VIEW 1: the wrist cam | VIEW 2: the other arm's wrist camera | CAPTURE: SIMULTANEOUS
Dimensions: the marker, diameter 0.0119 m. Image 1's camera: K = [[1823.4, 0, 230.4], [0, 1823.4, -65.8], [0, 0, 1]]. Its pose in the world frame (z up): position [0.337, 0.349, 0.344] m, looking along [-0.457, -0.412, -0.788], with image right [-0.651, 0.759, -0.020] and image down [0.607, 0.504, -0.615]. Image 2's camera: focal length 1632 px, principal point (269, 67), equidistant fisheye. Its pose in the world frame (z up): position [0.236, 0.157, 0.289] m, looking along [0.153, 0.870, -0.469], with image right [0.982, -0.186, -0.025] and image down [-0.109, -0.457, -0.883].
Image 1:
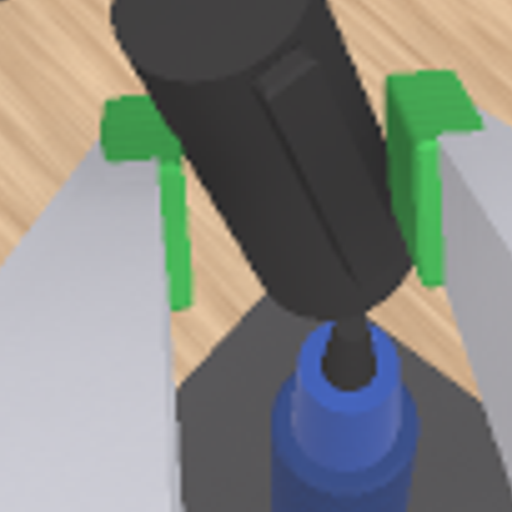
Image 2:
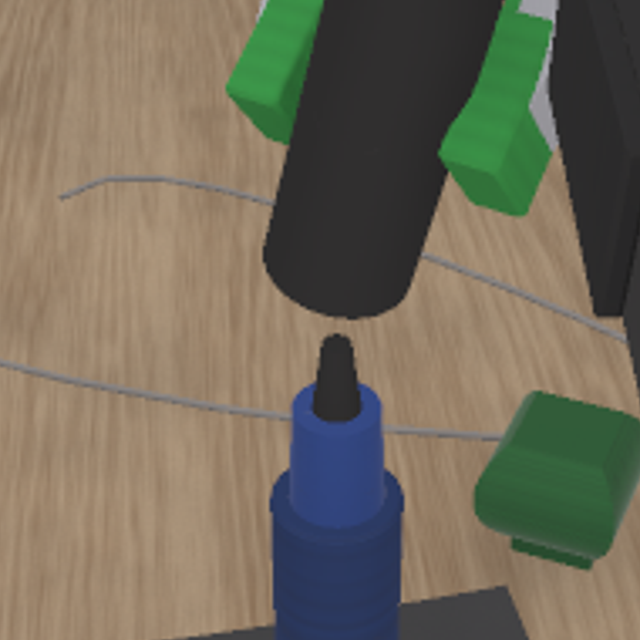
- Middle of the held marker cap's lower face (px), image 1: (336, 242)
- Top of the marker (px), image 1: (351, 325)
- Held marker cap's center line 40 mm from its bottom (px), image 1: (220, 12)
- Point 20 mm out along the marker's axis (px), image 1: (358, 229)
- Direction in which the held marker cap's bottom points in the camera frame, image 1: [0.28, 0.59, 0.76]
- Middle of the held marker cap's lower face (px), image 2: (337, 265)
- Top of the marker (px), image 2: (336, 343)
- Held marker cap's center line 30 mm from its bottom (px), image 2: (399, 47)
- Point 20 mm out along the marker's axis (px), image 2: (336, 197)
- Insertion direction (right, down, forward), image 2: [0.02, 0.88, 0.47]
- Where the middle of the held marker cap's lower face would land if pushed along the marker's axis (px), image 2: (337, 359)
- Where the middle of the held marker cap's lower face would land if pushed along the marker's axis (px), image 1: (332, 303)

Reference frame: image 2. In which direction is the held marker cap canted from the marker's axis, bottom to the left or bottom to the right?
Left

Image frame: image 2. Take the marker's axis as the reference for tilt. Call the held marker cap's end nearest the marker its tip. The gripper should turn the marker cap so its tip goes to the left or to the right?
So the tip goes to the right.

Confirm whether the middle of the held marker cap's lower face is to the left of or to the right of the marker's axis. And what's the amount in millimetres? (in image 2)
Right, 0.1 mm

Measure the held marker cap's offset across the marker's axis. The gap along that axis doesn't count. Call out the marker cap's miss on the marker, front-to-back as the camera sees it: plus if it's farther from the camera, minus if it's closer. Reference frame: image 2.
-3.0 mm

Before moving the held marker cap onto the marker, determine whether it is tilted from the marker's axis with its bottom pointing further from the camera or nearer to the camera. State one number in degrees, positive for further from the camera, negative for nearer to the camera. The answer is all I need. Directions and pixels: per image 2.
9

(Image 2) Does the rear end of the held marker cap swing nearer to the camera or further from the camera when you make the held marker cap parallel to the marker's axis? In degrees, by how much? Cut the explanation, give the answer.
Further, 9°
